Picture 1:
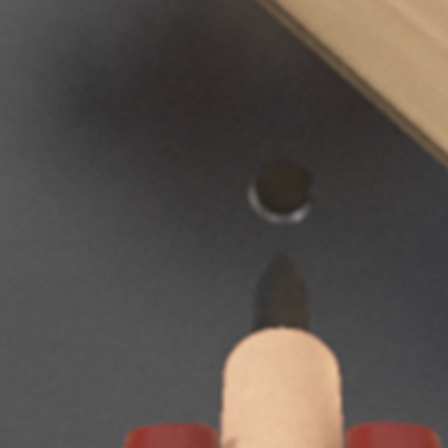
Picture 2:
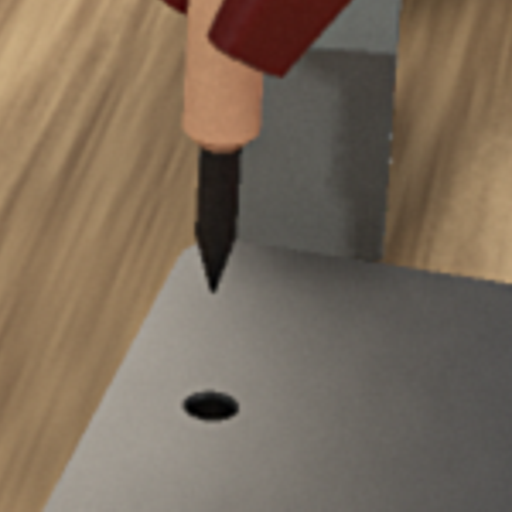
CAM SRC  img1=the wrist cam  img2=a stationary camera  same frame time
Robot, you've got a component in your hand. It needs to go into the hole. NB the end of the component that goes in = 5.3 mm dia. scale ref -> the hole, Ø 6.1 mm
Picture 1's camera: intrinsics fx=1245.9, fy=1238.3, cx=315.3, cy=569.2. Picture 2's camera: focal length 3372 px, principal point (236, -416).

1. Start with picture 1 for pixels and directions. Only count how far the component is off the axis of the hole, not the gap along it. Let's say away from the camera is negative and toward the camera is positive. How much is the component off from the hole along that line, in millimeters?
+0.7 mm

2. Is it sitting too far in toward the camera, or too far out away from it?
Too far in toward the camera

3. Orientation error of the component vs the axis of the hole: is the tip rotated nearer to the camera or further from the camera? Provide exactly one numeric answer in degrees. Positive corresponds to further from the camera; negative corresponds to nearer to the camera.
0
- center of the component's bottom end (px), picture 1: (280, 255)
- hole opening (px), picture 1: (282, 192)
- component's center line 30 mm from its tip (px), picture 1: (282, 428)
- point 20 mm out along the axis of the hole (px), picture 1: (283, 279)
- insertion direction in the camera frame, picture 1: [-0.02, -0.65, 0.76]
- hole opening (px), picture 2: (211, 406)
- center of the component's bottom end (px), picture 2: (212, 291)
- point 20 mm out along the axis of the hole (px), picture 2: (218, 264)
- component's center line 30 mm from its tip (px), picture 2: (224, 72)
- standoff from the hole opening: 16.5 mm
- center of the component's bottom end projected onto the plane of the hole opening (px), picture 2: (206, 408)
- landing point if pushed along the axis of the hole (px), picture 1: (280, 185)

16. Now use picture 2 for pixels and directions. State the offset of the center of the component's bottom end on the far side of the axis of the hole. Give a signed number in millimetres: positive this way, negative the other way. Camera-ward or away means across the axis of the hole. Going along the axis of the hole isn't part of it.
-0.5
